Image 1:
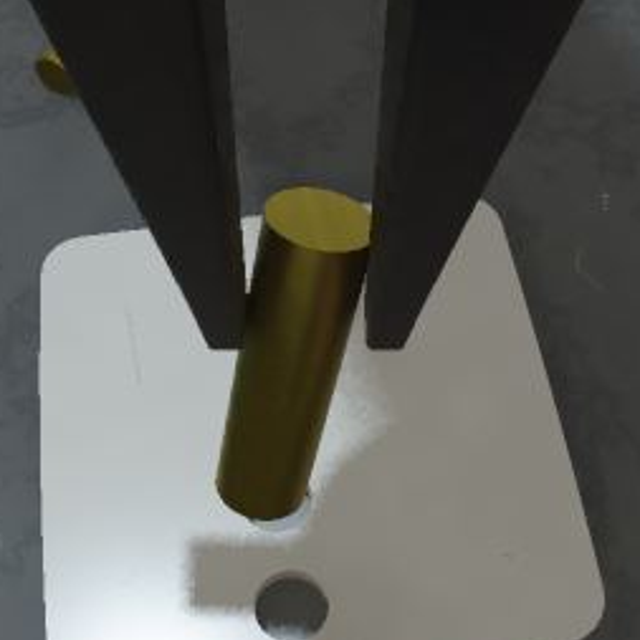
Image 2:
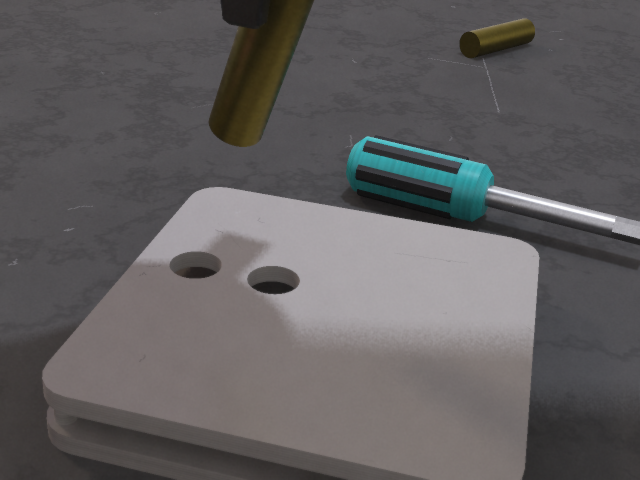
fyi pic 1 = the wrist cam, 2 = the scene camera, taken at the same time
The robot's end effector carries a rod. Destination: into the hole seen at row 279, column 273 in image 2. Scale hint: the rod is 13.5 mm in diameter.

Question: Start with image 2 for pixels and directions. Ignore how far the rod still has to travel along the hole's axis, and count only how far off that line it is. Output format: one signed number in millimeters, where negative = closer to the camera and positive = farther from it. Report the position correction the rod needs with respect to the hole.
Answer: -6

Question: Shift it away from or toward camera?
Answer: Toward
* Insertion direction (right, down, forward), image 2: [-0.07, 0.87, 0.50]
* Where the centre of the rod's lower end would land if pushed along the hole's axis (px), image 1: (270, 559)

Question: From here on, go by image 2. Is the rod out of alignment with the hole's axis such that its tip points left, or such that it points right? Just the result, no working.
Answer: Left

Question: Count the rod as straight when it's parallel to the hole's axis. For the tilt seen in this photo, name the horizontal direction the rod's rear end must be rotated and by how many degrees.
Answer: Left, 14.2°
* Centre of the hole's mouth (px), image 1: (276, 498)
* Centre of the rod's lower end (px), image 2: (235, 127)
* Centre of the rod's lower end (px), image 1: (260, 485)
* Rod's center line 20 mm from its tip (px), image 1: (282, 387)

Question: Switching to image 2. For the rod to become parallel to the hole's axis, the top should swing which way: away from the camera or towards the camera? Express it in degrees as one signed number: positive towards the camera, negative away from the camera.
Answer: -18.6

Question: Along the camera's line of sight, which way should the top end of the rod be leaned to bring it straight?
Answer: Away from the camera
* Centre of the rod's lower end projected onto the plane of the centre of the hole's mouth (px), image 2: (232, 266)
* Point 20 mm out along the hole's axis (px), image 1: (273, 458)
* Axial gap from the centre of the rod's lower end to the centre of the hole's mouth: 40 mm
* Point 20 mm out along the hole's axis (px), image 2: (276, 211)
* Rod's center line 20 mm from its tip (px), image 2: (258, 63)
